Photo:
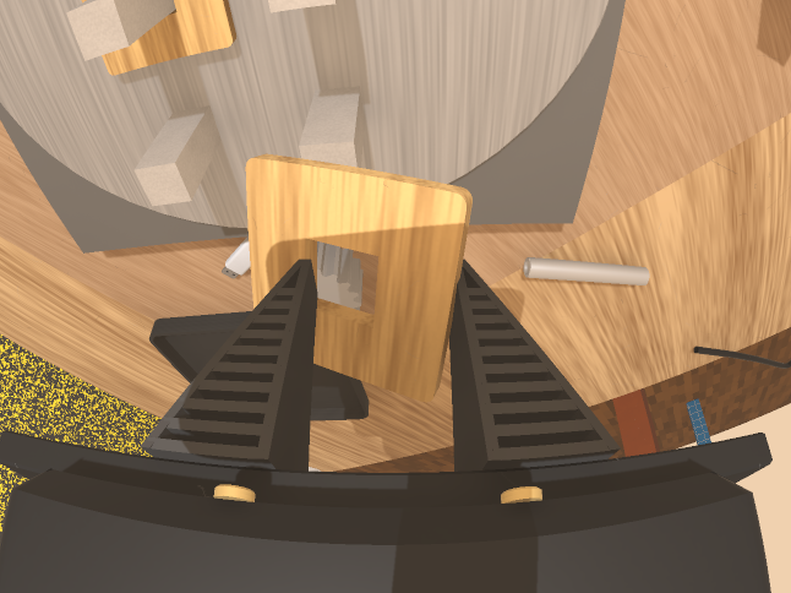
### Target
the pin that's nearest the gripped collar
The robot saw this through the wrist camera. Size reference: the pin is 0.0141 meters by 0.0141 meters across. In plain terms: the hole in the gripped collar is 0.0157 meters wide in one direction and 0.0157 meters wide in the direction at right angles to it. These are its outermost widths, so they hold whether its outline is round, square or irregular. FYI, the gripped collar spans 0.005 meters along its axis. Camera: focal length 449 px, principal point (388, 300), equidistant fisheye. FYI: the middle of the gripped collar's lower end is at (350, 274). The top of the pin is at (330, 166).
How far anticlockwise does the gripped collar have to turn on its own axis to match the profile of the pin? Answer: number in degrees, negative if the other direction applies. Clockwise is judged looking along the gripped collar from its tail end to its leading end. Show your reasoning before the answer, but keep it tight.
Across its leading end, its midline runs from (262, 250) to (455, 303)
Matched to the pin, that would run from (262, 256) to (456, 297)
So it's rolled about 4° clockwise
So: 4
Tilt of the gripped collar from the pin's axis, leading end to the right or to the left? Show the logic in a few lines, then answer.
Leading end at (350, 274)
10 mm back along its center line: (325, 295)
If it were straight, that would be at (347, 314)
The difference has a component of 23.9 px to the left
At about 5.31 px/mm, that's 23.9 / 5.31 = 4.5 mm
Its tail end leans asin(4.5 / 10) = 27° that way, so its leading end points to the right
So: Right
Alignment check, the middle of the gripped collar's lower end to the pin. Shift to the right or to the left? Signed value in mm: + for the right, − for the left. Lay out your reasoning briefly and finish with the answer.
Leading end at (350, 274), pin at (330, 166)
Gap along the axis ≈ 37.2 mm
Pushed straight on, it lands at (358, 167)
Its miss has a component of 28.5 px to the right
Scale that way ≈ 3.81 px/mm
Offset = 28.5 / 3.81 = 7.5 mm
So: -7.5
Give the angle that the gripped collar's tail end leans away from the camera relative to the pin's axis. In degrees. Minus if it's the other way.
-20
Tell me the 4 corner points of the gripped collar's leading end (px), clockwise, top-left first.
(259, 152), (474, 189), (438, 392), (267, 332)
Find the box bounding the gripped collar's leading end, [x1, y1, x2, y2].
[259, 152, 474, 392]
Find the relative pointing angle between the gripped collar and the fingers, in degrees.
33°
